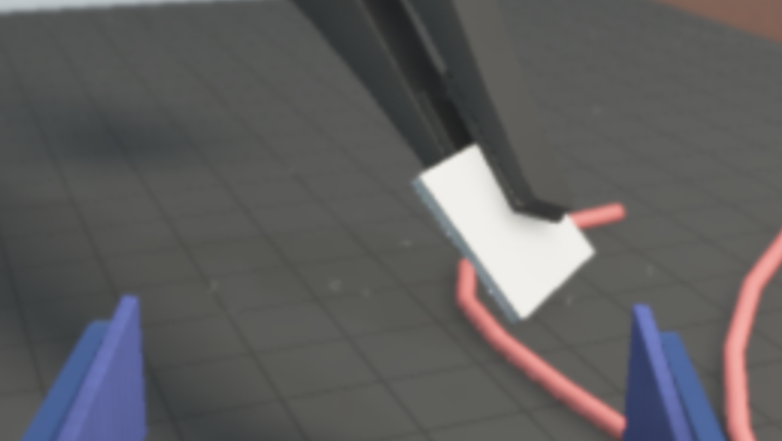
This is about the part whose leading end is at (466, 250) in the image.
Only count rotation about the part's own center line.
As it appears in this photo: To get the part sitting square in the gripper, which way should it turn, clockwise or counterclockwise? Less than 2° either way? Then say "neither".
counterclockwise

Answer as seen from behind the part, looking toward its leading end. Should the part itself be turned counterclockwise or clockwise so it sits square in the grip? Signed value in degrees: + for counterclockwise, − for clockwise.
-5

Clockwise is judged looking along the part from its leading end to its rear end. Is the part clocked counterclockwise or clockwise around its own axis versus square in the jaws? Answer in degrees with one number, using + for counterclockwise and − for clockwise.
-5
